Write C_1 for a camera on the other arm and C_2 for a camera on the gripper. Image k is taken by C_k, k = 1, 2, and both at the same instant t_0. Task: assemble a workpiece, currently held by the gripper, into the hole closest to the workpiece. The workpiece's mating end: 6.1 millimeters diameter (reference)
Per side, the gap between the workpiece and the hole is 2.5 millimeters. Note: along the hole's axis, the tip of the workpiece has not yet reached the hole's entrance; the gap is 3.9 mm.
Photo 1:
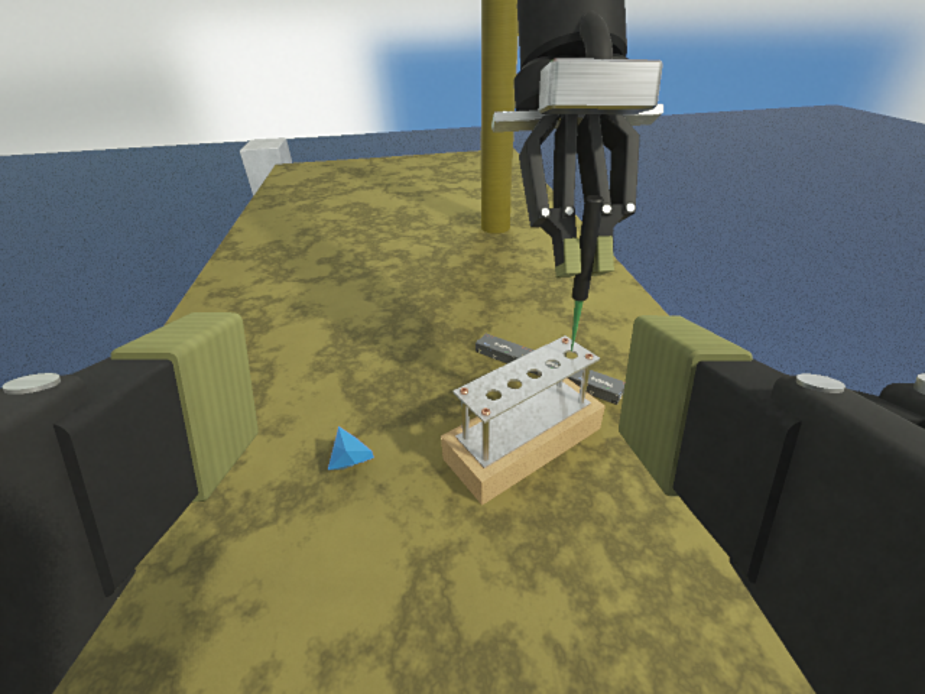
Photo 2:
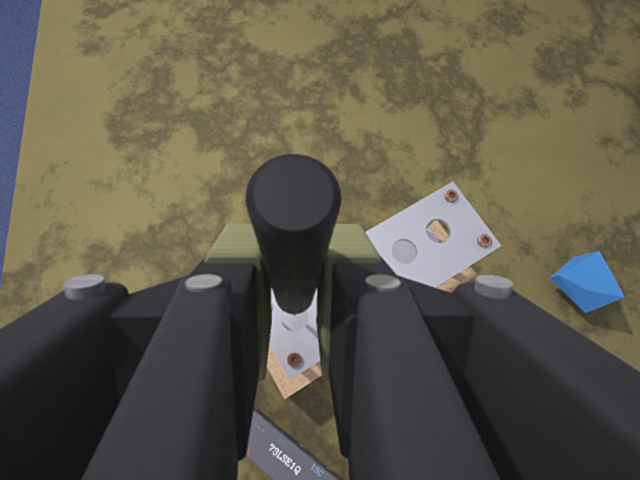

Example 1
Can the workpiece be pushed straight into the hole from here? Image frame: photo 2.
Yes. It's lined up and straight, so guide it straight in.
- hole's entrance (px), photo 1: (570, 354)
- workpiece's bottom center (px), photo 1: (571, 351)
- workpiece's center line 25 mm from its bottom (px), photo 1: (575, 322)
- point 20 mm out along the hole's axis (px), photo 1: (573, 332)
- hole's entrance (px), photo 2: (294, 317)
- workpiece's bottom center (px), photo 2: (294, 314)
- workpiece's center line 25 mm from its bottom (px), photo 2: (294, 305)
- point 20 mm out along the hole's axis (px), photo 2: (294, 311)
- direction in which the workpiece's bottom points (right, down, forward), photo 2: [-0.04, 0.27, 0.96]
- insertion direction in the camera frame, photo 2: [-0.04, 0.27, 0.96]
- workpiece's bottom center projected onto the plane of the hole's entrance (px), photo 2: (294, 315)
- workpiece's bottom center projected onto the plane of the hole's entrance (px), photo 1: (570, 355)
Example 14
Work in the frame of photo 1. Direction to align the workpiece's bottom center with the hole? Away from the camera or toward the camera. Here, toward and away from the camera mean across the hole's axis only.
away
